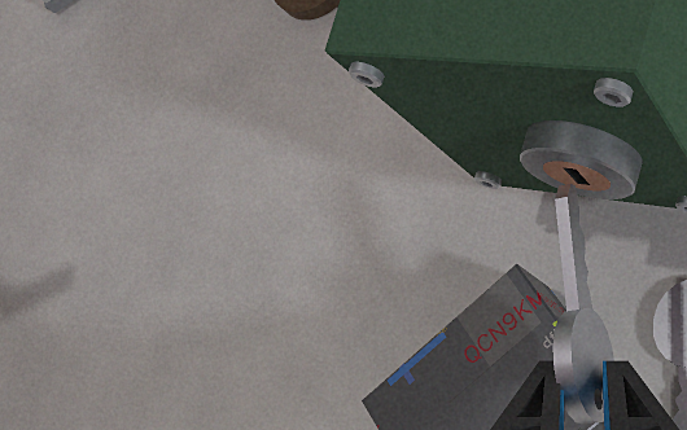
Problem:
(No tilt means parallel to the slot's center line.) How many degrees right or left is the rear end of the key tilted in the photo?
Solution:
21° right.
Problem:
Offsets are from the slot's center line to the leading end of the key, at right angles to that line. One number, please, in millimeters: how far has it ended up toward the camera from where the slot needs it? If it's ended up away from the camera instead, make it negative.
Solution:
-1 mm
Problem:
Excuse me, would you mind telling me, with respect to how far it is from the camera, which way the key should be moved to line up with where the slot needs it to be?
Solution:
Nearer the camera
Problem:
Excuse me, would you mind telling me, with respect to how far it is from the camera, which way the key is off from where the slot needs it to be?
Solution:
Too far from the camera
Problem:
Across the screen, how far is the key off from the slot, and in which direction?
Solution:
1 mm to the left
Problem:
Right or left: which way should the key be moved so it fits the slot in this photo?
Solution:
right
